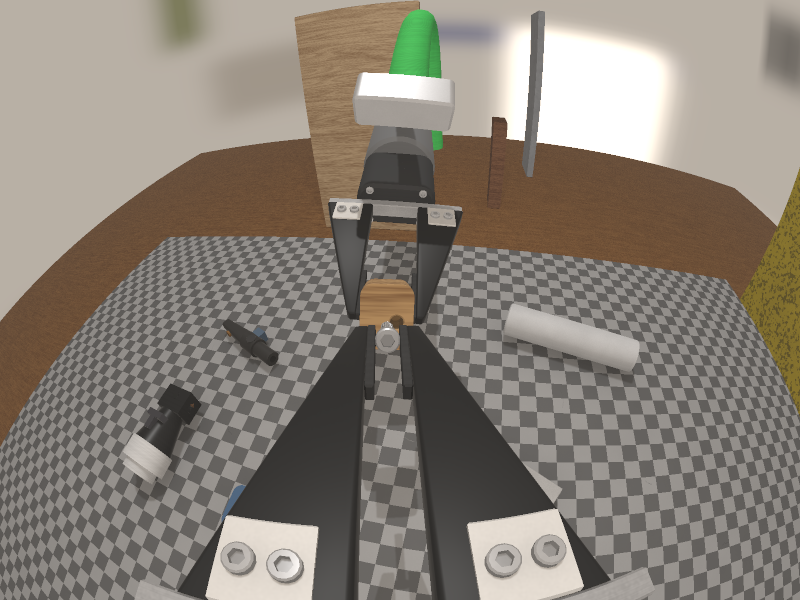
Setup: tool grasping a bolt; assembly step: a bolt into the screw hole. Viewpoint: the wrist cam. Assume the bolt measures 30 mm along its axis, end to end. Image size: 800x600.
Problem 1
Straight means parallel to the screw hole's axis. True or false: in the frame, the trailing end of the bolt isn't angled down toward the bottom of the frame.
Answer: True
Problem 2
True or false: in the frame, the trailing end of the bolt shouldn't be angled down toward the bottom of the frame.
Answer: False
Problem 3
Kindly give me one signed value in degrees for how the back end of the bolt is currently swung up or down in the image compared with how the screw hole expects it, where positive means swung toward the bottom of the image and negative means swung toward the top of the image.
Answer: -5°
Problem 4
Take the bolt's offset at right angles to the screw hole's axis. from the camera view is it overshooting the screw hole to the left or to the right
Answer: to the left
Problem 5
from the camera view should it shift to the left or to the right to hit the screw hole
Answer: to the right
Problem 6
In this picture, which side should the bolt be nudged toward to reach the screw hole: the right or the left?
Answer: It should be nudged toward the right.
